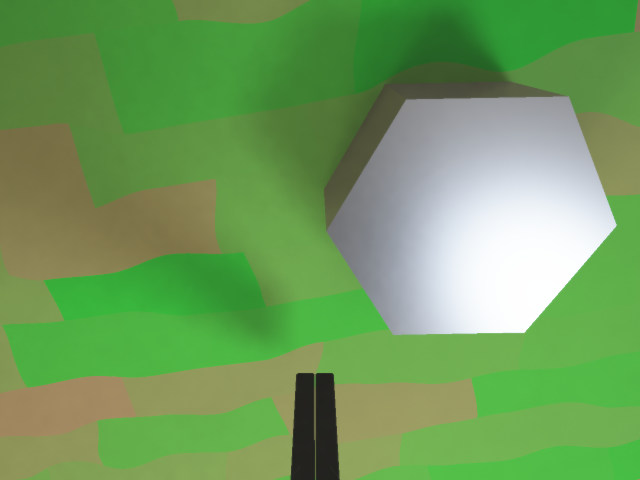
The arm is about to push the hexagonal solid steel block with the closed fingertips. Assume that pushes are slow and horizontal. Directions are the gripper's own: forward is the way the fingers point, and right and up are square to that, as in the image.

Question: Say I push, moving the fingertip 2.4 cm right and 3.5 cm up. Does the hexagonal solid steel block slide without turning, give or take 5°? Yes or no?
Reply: Yes
